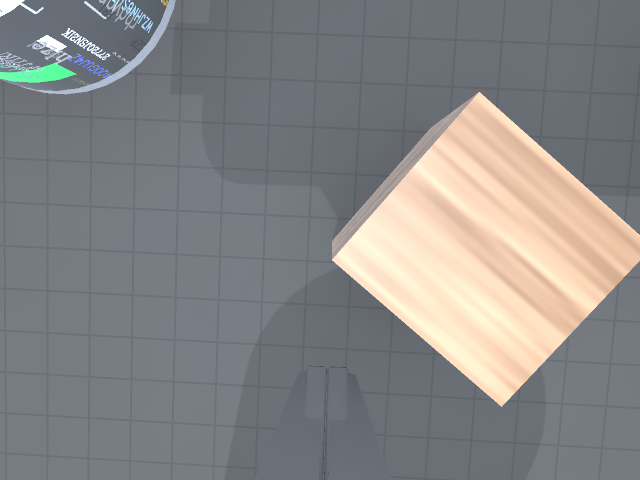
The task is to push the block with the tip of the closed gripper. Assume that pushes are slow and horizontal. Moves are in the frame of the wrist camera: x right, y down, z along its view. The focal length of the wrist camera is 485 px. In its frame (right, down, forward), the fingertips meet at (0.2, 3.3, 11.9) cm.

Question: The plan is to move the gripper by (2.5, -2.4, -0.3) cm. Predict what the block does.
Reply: It slides along with almost no turn.
